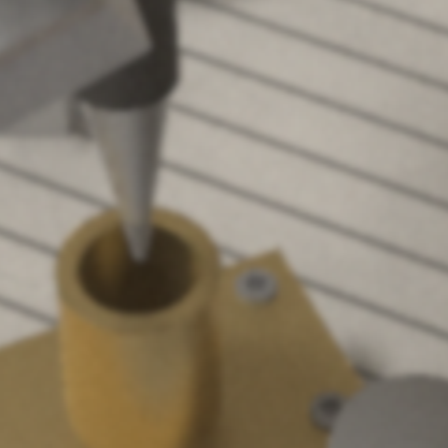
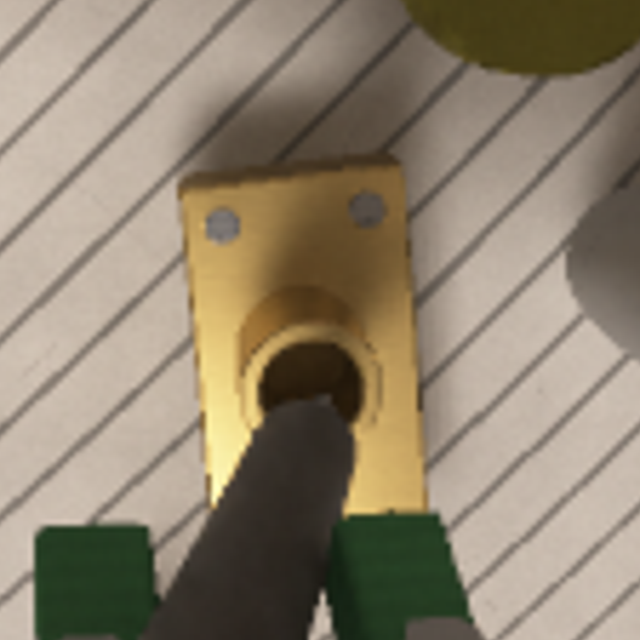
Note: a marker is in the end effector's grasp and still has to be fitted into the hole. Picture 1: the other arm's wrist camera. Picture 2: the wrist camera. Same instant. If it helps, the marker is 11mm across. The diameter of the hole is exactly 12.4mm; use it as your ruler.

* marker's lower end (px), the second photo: (324, 399)
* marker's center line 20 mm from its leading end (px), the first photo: (126, 99)
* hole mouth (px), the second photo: (311, 392)
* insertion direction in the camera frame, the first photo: [-0.02, 0.62, 0.78]
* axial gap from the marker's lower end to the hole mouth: 3.0 mm
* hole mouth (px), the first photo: (138, 265)
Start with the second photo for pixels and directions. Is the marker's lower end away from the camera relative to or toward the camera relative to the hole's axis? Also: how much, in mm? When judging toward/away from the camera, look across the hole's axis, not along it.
away, 0.4 mm
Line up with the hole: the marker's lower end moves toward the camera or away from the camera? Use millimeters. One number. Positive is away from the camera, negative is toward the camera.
-0.4
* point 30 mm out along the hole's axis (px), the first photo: (128, 61)
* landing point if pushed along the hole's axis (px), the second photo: (322, 392)
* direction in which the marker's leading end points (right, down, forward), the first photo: [0.03, 0.74, 0.68]
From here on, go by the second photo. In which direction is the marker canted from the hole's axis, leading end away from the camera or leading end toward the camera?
away
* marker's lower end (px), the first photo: (140, 256)
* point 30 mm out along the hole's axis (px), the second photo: (331, 467)
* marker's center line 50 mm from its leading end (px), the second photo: (268, 540)
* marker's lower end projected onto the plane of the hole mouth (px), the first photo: (141, 274)
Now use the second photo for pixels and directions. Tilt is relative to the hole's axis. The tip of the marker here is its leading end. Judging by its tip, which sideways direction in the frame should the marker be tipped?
Left
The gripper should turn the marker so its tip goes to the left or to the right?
So the tip goes to the left.
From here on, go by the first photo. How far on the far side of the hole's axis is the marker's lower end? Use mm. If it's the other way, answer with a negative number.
-1.2
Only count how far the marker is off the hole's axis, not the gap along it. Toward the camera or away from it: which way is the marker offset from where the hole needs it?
Toward
